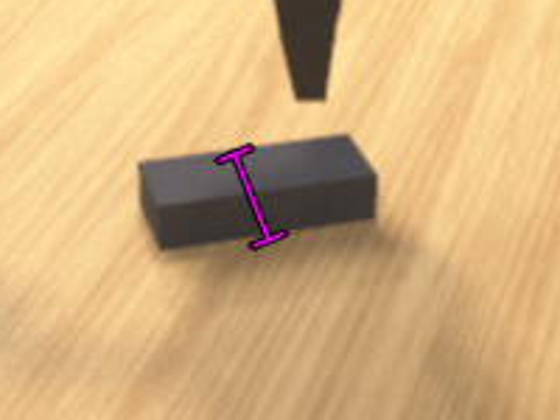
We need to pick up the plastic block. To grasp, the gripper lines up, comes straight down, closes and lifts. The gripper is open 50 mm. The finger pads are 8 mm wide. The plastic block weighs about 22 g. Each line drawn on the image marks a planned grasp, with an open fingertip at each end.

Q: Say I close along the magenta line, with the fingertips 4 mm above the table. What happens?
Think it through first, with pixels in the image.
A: Open fingertips: (234, 154) and (268, 239)
Way in: clear.
The fingers overlap it by 11 mm from their tips.
Width at the pads: 26 mm
Once gripped, the pads press on it head-on.
Weight: about 22 g
Center of mass: (257, 190), 1 mm horizontally from the middle of where it's gripped
The pads can hold that.
Answer: It's held firmly, and lifts cleanly.
